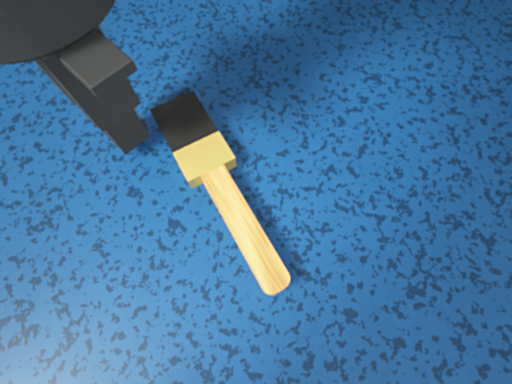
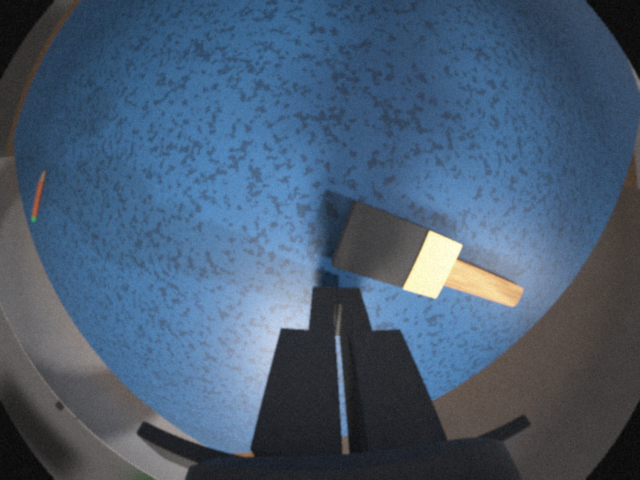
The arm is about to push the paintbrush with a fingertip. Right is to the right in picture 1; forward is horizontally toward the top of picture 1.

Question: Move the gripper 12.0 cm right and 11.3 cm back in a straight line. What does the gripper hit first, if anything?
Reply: The paintbrush
